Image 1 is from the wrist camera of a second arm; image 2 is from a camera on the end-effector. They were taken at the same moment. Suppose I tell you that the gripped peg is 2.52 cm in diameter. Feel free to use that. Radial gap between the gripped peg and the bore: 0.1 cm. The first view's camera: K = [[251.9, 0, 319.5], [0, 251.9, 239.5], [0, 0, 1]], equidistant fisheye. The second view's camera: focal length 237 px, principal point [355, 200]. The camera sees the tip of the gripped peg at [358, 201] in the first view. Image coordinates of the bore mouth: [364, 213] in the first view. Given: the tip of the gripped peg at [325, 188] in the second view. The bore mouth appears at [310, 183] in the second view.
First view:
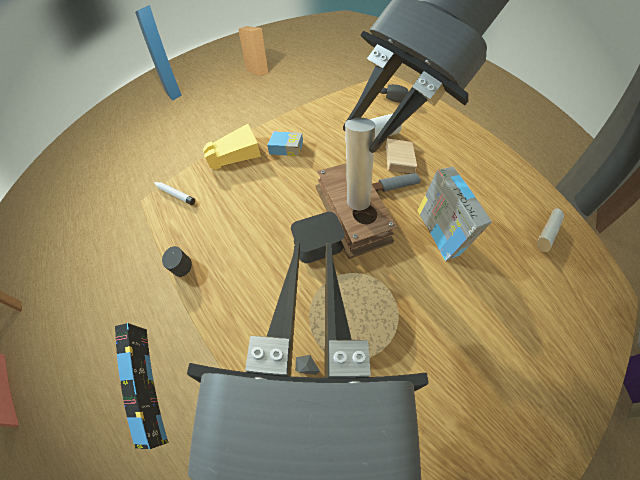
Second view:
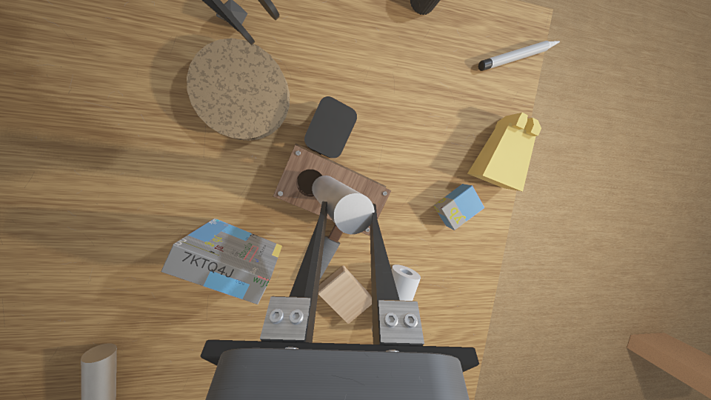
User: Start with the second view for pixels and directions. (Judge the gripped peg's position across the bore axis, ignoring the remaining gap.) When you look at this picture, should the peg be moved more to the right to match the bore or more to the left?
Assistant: left
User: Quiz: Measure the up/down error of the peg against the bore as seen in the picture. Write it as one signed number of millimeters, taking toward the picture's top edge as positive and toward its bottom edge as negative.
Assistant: -5.1 mm
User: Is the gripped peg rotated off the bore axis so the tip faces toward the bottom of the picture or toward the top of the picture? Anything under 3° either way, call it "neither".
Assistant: neither
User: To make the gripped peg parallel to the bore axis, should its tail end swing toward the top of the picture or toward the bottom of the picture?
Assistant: up
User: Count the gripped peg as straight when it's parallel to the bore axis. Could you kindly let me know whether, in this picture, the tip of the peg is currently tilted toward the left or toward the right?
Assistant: The tip is tilted toward the left.
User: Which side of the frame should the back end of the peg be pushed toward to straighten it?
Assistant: Left
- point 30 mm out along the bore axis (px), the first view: [368, 196]
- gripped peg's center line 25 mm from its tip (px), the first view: [359, 184]
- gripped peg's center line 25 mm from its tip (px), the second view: [330, 193]
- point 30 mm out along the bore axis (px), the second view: [310, 187]
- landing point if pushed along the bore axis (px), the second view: [325, 188]
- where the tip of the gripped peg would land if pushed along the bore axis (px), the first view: [358, 203]
